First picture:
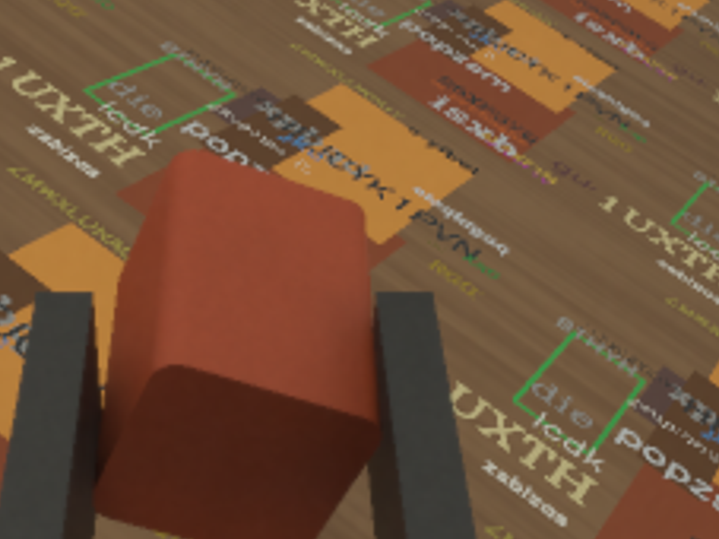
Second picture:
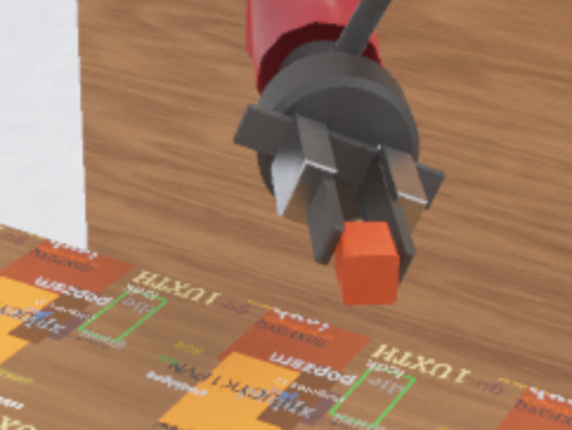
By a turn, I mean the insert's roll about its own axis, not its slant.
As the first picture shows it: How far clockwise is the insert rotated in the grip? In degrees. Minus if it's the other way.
21
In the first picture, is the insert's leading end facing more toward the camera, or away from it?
Away
